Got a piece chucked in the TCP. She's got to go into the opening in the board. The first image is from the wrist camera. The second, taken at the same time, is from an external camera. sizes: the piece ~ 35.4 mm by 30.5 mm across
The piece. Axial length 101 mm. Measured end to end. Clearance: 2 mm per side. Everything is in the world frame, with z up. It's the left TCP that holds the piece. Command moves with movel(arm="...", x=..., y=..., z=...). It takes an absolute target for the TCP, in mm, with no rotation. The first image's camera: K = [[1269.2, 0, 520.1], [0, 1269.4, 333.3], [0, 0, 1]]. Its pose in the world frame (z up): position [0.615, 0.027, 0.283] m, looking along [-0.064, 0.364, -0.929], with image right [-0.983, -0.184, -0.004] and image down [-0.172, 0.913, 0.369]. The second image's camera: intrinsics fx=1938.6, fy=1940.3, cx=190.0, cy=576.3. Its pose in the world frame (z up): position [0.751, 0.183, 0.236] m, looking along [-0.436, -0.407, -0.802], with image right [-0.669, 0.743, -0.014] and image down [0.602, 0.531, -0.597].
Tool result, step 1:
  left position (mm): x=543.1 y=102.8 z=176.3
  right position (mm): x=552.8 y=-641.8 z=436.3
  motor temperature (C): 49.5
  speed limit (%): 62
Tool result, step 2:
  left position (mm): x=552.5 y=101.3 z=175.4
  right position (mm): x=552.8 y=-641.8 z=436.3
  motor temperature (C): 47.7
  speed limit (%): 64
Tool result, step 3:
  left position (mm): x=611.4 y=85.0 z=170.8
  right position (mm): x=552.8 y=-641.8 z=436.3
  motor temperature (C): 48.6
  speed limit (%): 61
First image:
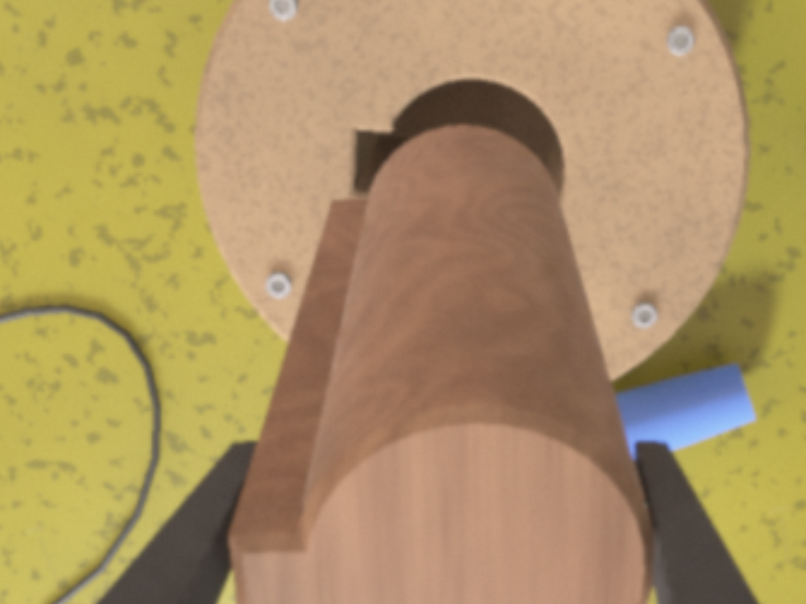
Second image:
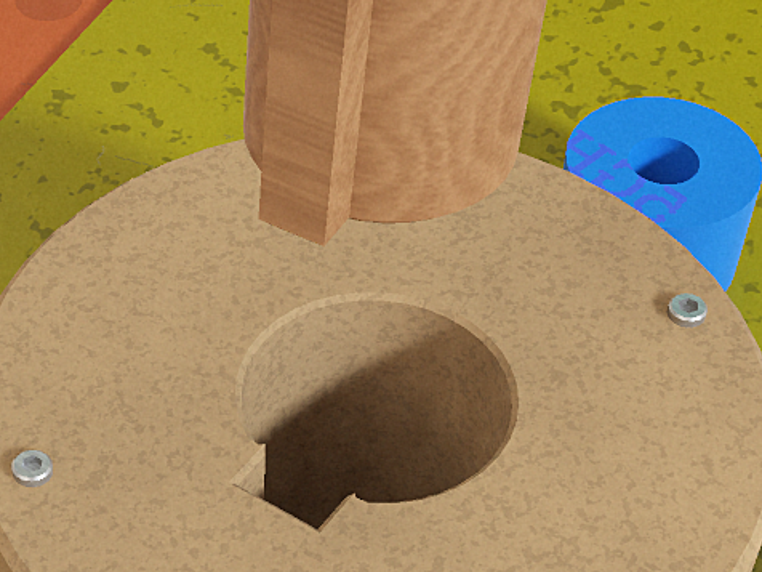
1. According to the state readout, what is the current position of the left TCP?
x=611.4 y=85.0 z=170.8
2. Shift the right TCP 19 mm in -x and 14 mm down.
movel(arm="right", x=533.8, y=-641.8, z=422.3)
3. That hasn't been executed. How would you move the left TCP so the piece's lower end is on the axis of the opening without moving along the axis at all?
movel(arm="left", x=611.1, y=87.6, z=170.8)
